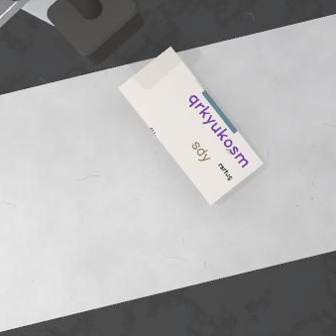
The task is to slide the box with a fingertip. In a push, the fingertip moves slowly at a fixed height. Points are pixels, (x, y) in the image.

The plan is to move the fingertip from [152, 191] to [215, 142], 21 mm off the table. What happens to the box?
It slides, and turns counterclockwise by about 20° (seen from above).
